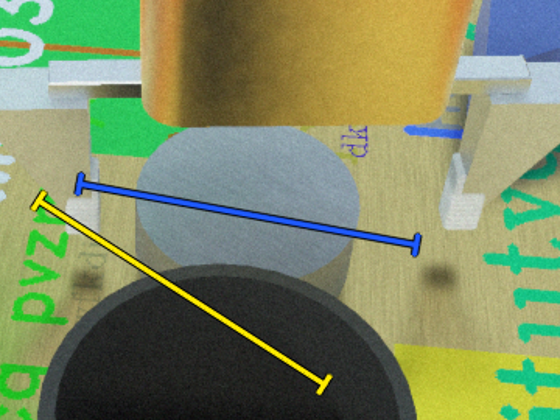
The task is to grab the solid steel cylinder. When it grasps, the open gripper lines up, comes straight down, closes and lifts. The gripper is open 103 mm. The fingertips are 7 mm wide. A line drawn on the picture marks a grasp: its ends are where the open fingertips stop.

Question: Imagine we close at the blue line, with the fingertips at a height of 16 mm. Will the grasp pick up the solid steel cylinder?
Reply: Yes.
